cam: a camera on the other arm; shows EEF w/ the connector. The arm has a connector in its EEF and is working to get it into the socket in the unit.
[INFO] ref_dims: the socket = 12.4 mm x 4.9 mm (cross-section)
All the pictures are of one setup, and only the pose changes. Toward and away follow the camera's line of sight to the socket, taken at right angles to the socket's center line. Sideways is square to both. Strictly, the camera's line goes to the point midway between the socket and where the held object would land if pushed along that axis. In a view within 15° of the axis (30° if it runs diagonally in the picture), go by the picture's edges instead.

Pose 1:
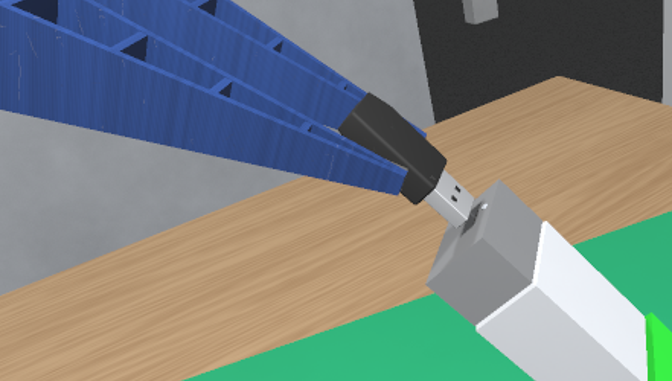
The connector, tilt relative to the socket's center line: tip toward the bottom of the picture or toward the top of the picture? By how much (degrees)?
0°
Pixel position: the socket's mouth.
[471, 218]
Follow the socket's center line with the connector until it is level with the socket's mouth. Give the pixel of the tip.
[471, 218]

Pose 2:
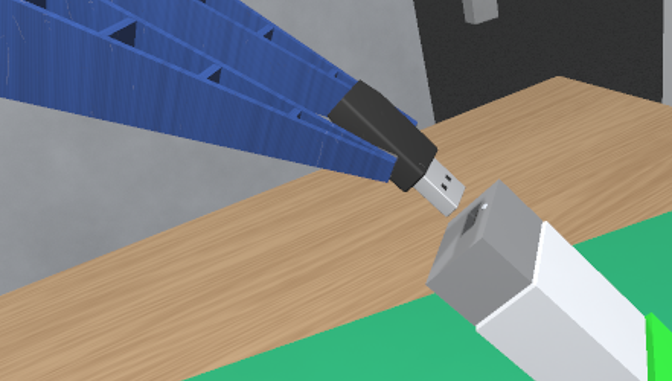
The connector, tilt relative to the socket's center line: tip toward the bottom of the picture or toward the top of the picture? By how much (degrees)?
0°
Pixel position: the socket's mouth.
[471, 218]
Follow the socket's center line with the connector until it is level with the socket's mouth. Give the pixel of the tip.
[471, 216]

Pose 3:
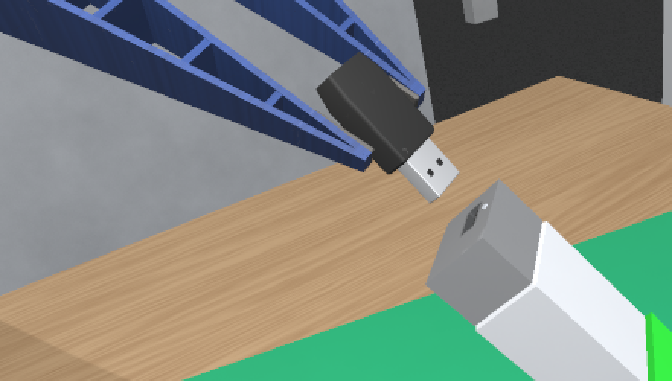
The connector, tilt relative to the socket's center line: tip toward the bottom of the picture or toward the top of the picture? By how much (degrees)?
Down, 5°
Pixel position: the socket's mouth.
[471, 218]
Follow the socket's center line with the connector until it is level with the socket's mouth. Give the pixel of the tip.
[475, 215]

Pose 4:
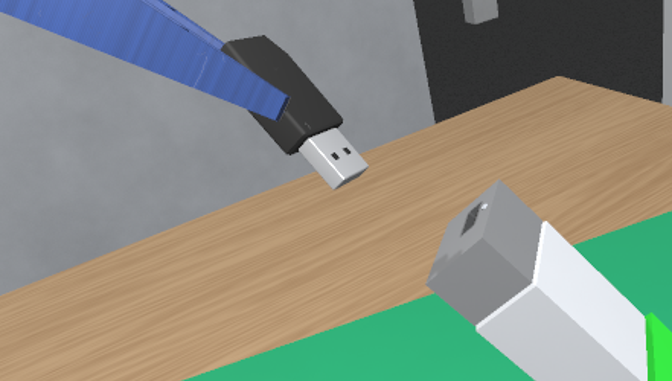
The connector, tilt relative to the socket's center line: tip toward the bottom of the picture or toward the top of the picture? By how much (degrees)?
Down, 8°
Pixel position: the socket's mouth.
[471, 218]
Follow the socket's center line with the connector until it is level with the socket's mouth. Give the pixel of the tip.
[446, 260]
